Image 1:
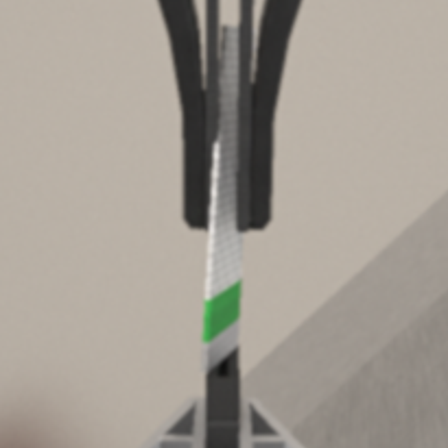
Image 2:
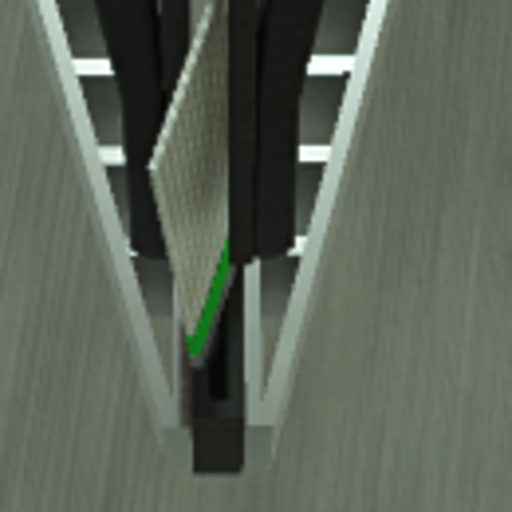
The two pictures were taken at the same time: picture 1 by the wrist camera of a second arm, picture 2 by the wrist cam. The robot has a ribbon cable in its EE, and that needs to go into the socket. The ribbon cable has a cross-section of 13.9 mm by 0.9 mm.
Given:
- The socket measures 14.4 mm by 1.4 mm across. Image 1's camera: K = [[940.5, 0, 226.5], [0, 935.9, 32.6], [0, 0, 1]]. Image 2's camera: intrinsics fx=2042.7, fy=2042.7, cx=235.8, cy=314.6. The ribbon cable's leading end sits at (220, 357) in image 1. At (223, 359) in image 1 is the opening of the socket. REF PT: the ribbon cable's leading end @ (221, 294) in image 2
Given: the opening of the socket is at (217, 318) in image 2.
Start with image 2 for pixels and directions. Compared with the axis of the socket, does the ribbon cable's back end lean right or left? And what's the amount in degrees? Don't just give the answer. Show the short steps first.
Tip at (221, 294)
30 mm back along its center line: (202, 171)
If it were straight, that would be at (222, 171)
The difference has a component of 20.0 px left
At about 13.67 px/mm, that's 20.0 / 13.67 = 1.5 mm
Its back end leans asin(1.5 / 30) = 3° that way, so its tip points right
=> Left, 3 degrees
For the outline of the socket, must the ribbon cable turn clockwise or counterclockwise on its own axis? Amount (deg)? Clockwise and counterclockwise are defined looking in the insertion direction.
Counterclockwise, 19 degrees
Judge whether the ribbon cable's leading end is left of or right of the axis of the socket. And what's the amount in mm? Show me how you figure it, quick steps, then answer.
Tip at (221, 294), socket at (217, 318)
Gap along the axis ≈ 0.9 mm
Pushed straight in, it lands at (221, 297)
Its miss has a component of 4.8 px right
Scale that way ≈ 11.43 px/mm
Offset = 4.8 / 11.43 = 0.4 mm
=> Right, 0.4 mm
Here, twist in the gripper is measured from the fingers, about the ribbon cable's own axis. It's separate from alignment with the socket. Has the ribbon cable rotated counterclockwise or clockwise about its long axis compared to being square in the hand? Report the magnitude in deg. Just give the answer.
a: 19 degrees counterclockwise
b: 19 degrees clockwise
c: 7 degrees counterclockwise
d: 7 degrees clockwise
b
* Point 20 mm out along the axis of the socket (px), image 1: (224, 222)
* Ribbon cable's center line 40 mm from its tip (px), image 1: (236, 80)
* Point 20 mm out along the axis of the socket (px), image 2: (216, 244)
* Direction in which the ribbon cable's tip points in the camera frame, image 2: [0.04, 0.29, 0.96]
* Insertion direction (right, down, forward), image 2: [-0.01, 0.29, 0.96]
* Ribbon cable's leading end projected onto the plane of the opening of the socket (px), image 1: (220, 363)
